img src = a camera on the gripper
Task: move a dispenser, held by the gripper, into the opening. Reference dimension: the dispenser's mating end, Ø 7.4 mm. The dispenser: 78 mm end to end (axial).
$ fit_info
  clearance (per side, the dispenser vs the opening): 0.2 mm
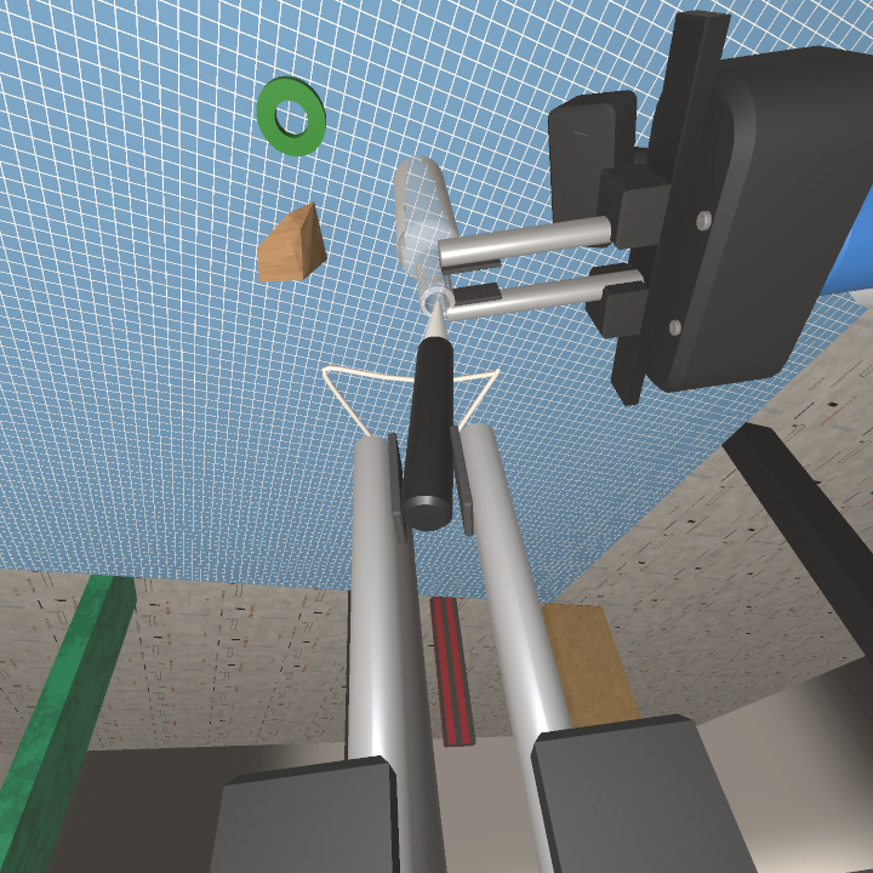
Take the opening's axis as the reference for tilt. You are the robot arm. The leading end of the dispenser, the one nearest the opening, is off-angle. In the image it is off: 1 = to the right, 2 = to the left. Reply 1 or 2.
1
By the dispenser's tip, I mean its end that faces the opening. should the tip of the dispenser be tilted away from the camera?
no
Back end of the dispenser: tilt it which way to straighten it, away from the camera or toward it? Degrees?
Away from the camera, 4°
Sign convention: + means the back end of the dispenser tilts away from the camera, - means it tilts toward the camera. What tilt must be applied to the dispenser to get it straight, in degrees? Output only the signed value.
+4
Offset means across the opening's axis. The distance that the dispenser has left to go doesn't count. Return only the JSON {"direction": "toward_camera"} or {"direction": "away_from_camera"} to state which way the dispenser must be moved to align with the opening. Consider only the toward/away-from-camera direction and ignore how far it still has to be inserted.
{"direction": "away_from_camera"}
